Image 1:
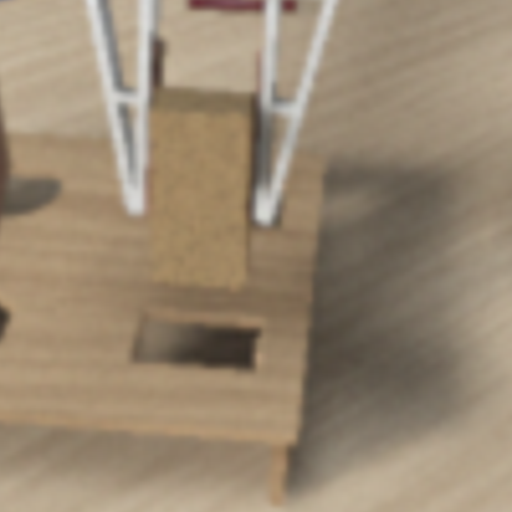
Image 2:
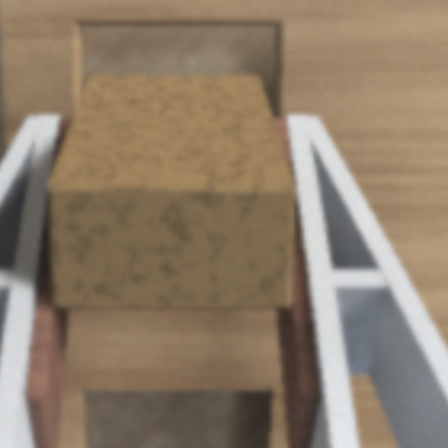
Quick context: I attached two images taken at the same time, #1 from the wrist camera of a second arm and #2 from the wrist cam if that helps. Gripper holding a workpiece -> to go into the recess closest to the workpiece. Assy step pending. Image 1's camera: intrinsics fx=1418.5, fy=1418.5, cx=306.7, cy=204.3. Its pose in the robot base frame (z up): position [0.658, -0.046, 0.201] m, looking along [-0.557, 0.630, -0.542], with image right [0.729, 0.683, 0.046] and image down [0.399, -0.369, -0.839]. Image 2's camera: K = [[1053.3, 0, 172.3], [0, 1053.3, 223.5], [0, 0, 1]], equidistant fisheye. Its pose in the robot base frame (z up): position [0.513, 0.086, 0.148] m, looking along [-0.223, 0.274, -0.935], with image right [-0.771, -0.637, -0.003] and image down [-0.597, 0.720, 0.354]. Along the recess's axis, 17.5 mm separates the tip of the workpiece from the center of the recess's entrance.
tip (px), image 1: (201, 271)
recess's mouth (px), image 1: (199, 339)
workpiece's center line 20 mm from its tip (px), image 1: (201, 184)
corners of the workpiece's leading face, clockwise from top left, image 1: (159, 253), (249, 260), (244, 289), (151, 282)
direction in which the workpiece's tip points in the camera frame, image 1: [-0.05, 0.84, 0.55]
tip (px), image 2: (174, 118)
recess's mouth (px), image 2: (178, 90)
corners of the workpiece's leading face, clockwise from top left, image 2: (89, 74), (258, 74), (256, 161), (91, 161)
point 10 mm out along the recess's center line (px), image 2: (178, 110)
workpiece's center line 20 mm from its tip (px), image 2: (172, 175)
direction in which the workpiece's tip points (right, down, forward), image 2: [0.01, -0.35, 0.94]
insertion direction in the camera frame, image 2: [0.00, -0.35, 0.94]
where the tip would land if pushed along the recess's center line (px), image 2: (174, 81)
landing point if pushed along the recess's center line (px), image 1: (200, 342)
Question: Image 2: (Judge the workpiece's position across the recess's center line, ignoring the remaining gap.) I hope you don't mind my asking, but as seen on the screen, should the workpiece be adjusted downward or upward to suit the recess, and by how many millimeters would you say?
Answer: Downward, 1.1 mm
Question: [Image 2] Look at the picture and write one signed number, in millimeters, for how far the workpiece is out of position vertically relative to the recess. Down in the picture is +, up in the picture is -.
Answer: -1.1 mm
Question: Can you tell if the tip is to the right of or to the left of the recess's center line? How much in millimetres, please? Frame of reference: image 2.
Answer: 0.5 mm left
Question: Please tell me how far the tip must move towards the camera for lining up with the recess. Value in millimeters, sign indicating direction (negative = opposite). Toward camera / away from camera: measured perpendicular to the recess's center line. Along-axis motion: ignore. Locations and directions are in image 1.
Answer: -1.1
